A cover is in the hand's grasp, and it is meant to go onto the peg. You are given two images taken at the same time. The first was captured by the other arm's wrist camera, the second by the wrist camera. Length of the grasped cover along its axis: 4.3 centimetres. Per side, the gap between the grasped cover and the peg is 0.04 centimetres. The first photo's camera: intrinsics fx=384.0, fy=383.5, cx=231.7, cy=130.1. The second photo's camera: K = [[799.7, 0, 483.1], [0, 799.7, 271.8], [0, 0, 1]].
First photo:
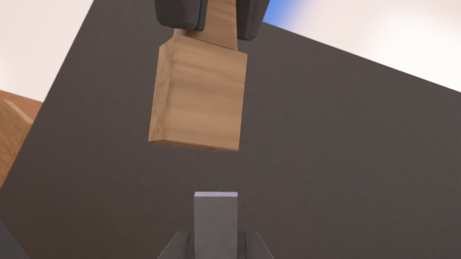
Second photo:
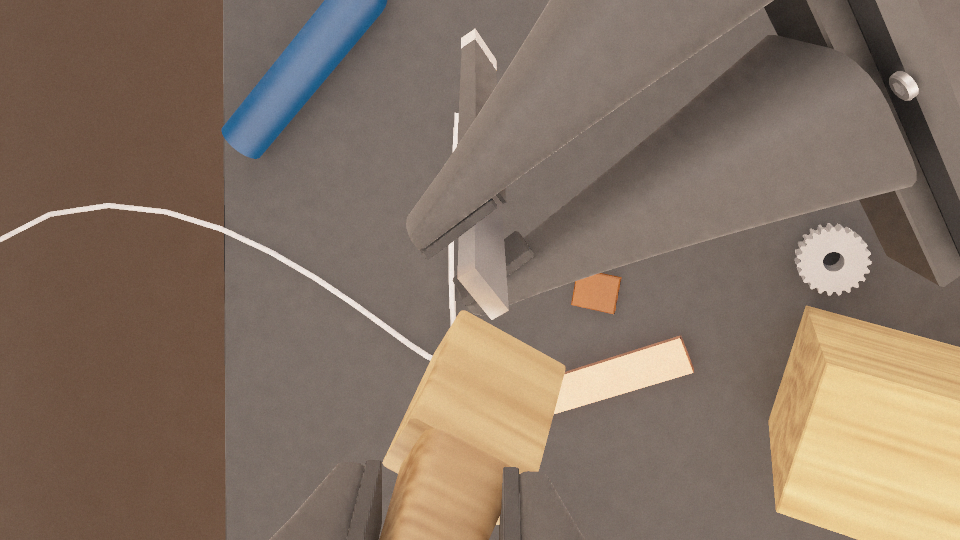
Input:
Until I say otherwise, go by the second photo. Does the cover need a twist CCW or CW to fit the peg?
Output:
It needs a 30° twist CW.
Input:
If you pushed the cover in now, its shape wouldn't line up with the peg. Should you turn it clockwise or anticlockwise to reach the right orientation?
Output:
Turn it clockwise.
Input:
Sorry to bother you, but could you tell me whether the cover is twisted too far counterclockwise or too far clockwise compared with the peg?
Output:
Counterclockwise
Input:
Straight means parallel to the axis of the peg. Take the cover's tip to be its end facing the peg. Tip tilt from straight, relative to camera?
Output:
4° toward the camera.
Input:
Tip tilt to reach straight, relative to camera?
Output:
4° away from the camera.
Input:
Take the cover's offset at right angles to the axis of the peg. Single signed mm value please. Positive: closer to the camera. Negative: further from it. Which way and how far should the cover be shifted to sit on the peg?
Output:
5
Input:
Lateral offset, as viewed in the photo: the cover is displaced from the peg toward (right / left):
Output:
Right
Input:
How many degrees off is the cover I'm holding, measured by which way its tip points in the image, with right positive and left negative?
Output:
15°
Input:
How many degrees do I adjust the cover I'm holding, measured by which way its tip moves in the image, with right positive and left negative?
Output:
-15°
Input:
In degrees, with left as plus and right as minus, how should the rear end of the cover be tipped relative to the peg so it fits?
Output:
-15°
